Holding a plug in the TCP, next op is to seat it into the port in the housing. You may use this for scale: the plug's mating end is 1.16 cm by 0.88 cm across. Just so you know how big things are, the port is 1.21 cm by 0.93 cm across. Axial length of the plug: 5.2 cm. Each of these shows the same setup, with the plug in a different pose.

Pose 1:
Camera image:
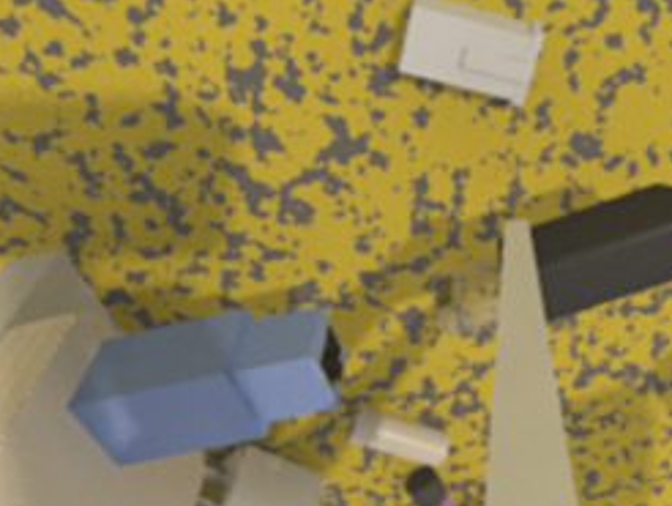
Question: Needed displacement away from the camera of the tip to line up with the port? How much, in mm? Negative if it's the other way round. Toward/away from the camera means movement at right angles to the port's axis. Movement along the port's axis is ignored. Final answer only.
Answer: -0.4

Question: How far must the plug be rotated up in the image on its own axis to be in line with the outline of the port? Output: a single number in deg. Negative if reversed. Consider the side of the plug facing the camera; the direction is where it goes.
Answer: +5

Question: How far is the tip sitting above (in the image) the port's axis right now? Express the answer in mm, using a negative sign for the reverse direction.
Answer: +4.8

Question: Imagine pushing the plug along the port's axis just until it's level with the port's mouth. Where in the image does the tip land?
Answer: [327, 332]

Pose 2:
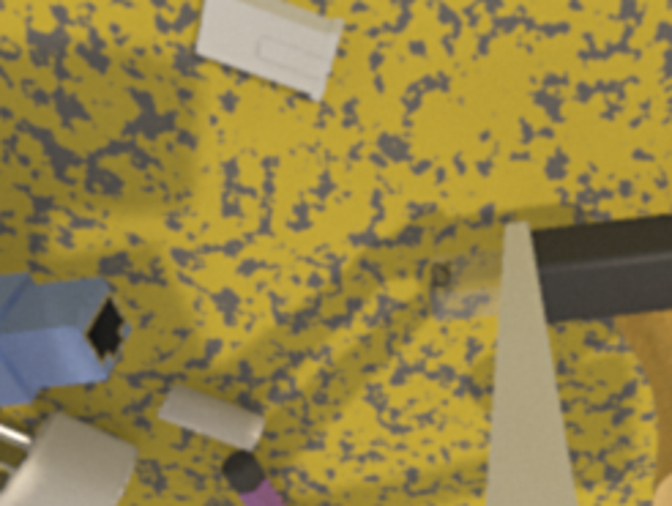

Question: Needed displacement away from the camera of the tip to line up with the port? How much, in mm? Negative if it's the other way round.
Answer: 0.0

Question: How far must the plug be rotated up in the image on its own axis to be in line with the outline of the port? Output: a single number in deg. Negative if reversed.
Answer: 0

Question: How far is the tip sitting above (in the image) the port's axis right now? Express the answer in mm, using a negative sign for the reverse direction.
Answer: 0.0

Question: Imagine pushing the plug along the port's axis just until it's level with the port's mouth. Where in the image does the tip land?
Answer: [105, 327]

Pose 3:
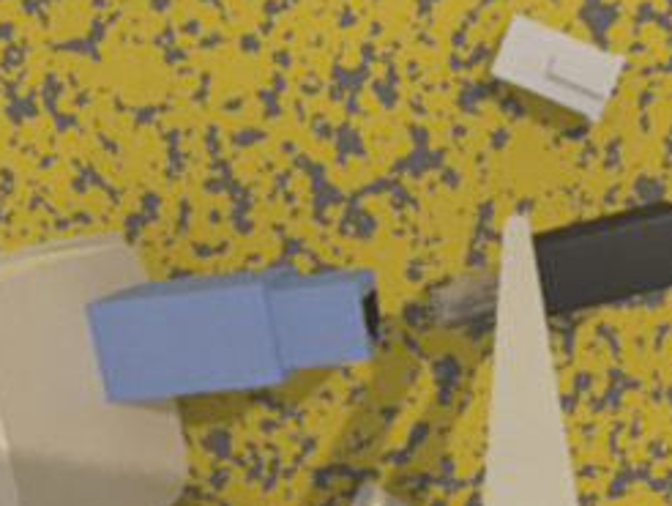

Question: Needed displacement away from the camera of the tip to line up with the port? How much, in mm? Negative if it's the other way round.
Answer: -5.5

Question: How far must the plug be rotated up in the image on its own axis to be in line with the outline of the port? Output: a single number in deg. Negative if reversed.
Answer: +2

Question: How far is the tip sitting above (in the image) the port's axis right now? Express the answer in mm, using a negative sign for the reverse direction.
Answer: +0.4

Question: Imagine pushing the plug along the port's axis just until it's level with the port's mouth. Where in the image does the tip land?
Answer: [377, 308]

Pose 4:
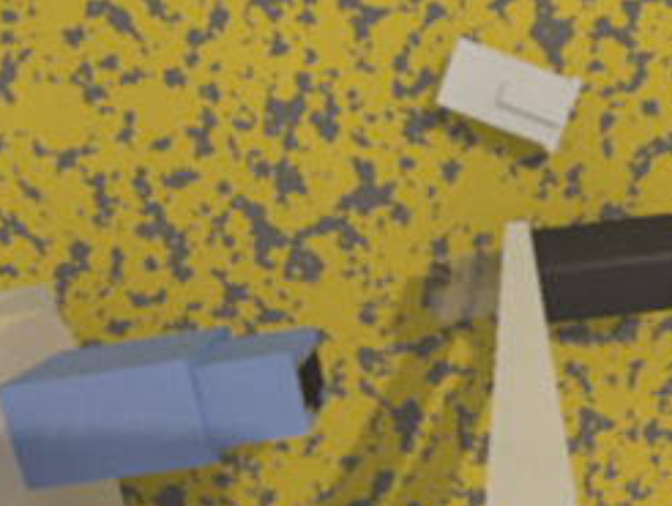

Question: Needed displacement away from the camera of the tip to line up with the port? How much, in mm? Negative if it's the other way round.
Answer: -17.6

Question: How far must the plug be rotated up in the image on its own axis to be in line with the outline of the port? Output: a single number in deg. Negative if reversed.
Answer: +28

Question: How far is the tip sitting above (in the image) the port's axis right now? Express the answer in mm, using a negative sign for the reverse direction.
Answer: +12.5

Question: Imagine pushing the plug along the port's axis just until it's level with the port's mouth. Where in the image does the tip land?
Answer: [331, 305]

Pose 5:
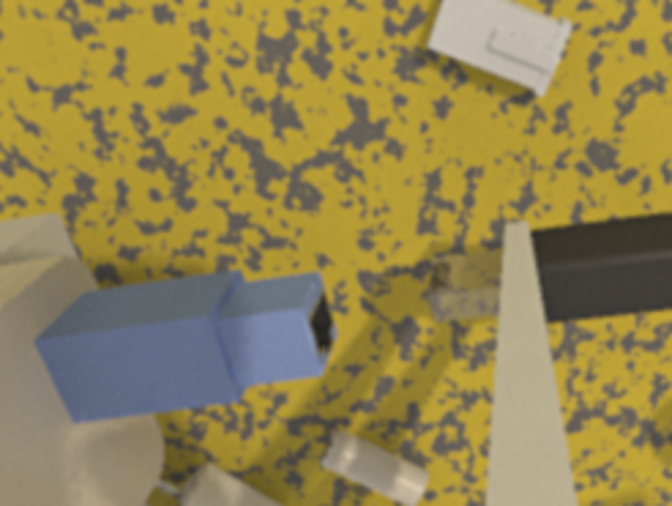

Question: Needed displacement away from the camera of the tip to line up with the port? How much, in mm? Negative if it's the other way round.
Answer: -6.0

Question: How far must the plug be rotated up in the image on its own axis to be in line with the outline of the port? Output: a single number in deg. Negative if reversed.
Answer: +12

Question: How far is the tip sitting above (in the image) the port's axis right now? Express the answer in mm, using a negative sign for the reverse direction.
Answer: +3.2

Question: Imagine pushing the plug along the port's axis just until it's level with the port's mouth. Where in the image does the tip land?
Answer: [328, 304]

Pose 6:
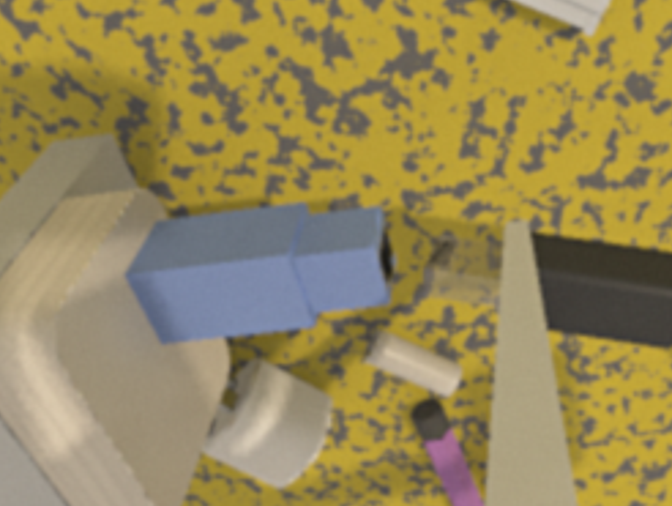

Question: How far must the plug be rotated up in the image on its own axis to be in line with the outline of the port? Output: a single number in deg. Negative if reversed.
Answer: -2

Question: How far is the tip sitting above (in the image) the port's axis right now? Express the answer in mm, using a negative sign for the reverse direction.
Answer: -3.1

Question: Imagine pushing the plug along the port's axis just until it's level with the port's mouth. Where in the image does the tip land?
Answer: [377, 270]
